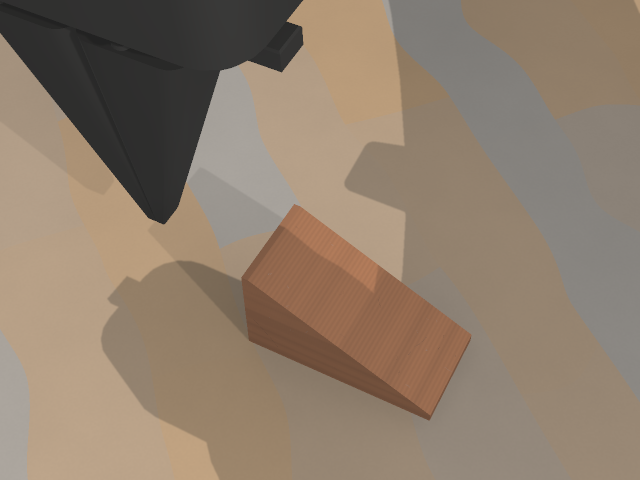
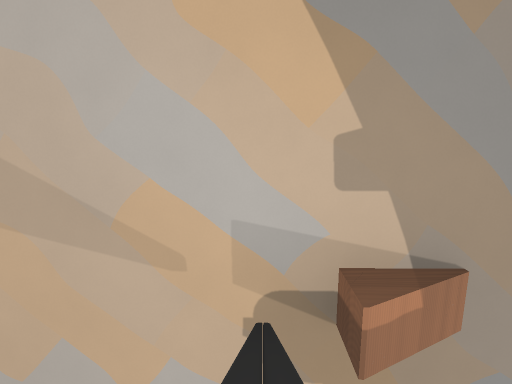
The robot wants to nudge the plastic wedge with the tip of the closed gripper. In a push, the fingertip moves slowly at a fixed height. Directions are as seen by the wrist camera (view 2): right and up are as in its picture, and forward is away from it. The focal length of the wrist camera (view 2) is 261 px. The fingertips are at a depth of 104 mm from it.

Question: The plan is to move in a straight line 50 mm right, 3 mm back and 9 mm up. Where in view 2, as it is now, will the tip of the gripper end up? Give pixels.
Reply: (392, 311)

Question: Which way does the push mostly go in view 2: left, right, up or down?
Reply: right

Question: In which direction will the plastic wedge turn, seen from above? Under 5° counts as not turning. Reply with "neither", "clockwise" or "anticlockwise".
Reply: clockwise

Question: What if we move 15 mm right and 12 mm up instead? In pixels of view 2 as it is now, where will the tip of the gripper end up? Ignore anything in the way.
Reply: (300, 300)

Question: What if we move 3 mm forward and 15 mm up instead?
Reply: (262, 289)

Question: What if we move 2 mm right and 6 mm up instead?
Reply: (268, 314)

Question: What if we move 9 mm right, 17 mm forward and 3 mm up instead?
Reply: (281, 303)

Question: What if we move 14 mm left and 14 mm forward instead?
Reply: (230, 312)
